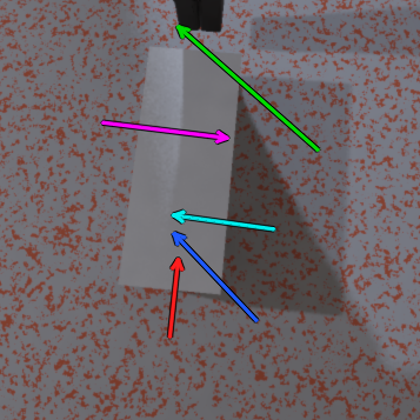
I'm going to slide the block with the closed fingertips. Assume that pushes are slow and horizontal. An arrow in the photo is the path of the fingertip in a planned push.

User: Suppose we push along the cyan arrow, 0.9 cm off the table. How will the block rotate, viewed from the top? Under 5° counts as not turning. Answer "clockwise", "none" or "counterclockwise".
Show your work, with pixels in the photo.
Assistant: The push goes from (273, 229) to (173, 215).
In the photo, it goes mostly left.
The center of mass is at (185, 170).
The push's line passes below the center of mass.
Pushing left, below the center of mass, turns it clockwise.
Answer: clockwise
